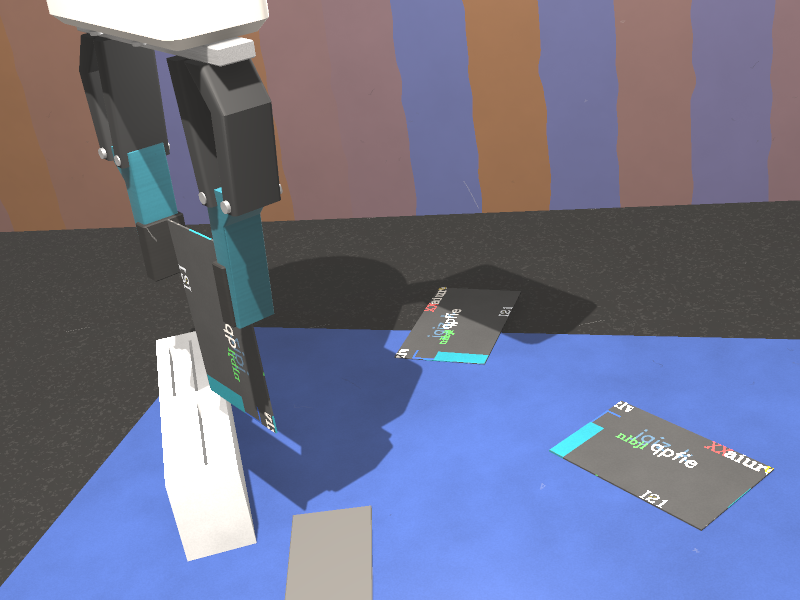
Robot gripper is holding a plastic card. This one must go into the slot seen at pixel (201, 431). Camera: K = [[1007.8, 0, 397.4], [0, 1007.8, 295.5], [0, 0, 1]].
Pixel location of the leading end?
(242, 410)

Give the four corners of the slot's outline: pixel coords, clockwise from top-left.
(196, 402), (199, 401), (207, 463), (204, 464)

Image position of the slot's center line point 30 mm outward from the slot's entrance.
(187, 376)

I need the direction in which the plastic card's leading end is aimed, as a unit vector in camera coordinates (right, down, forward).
[0.13, 0.88, 0.46]

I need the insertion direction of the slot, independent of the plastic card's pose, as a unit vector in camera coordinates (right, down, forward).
[0.13, 0.88, 0.46]

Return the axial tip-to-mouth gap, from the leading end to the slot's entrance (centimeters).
1.48

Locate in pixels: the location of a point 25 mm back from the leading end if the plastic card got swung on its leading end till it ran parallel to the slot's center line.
(231, 362)

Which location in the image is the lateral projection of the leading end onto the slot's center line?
(194, 404)

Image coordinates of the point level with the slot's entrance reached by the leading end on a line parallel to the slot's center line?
(249, 438)

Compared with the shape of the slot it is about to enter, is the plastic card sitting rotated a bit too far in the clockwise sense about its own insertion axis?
No

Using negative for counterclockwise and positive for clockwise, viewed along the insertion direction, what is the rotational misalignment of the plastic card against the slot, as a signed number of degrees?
-26°

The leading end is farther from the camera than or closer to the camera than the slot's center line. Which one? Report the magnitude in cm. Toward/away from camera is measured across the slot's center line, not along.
1.59 cm closer

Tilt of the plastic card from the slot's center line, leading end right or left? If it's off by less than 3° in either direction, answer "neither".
neither

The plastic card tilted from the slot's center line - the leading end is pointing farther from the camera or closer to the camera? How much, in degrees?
0°

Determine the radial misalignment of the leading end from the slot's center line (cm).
2.54
